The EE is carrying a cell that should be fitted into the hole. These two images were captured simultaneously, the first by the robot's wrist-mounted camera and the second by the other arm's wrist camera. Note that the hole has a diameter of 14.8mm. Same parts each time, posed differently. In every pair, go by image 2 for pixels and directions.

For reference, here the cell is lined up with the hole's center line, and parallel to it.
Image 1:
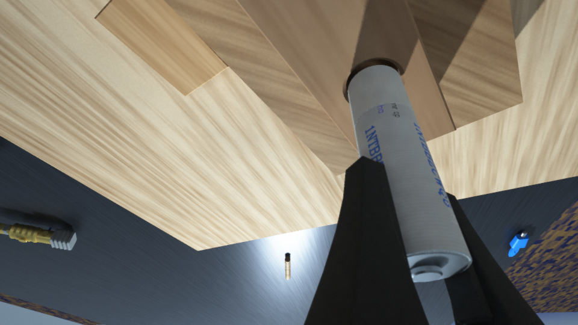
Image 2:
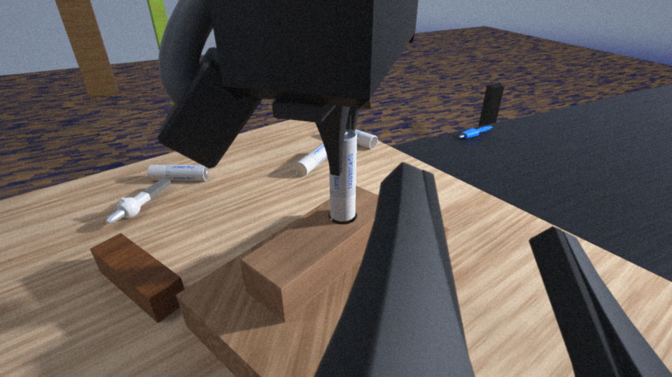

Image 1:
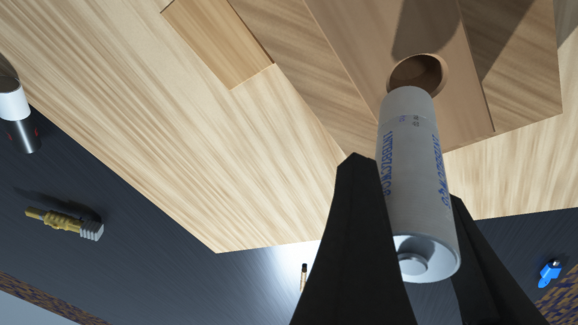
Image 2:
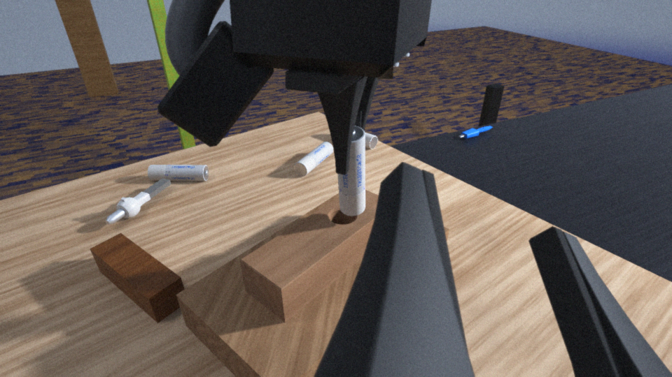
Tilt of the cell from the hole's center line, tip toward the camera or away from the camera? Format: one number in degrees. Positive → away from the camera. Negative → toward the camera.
11
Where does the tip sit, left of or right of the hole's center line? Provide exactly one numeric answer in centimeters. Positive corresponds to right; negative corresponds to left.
0.56
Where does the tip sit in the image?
(352, 207)

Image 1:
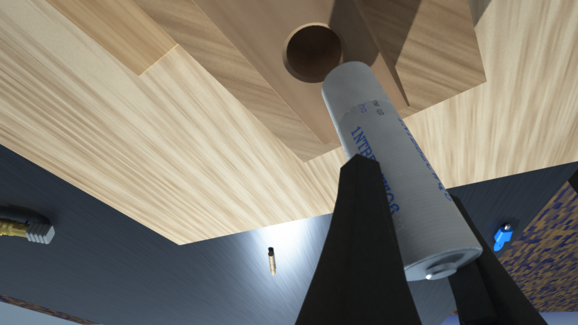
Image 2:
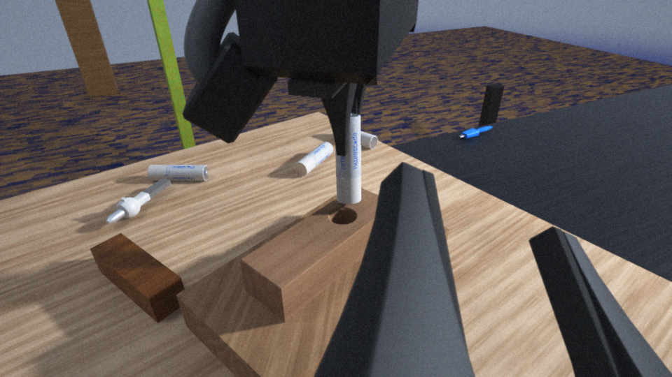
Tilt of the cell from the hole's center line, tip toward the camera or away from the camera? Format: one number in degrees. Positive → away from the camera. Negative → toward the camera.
-11
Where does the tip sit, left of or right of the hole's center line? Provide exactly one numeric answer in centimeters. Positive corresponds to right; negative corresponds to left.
0.37
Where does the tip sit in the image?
(348, 199)
